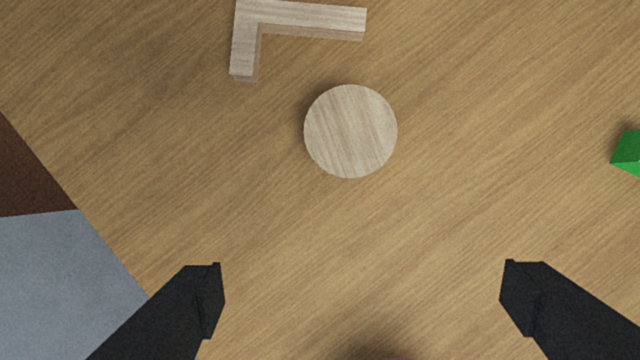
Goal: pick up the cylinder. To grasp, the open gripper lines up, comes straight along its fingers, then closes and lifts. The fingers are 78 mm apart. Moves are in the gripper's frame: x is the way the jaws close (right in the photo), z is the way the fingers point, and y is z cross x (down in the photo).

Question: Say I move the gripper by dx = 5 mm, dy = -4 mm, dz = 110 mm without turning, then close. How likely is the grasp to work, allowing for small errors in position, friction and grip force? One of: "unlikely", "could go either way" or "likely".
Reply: unlikely
